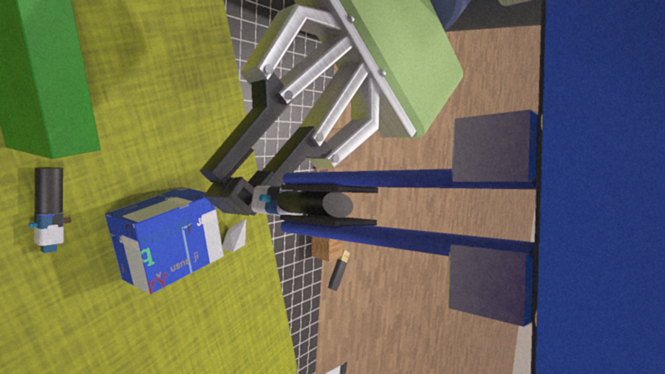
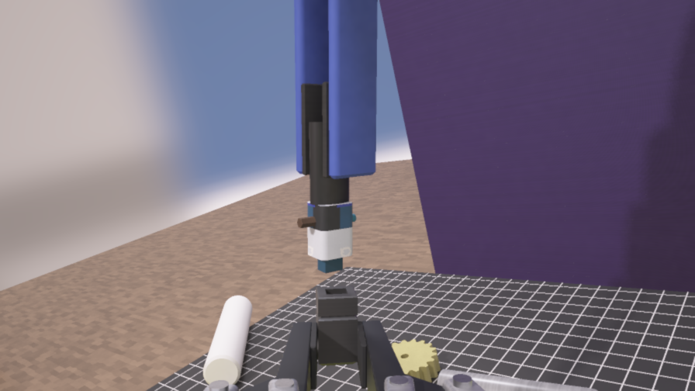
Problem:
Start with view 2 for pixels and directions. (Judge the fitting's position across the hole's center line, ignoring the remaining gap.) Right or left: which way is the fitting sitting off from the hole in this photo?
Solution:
left
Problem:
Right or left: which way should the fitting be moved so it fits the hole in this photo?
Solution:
right
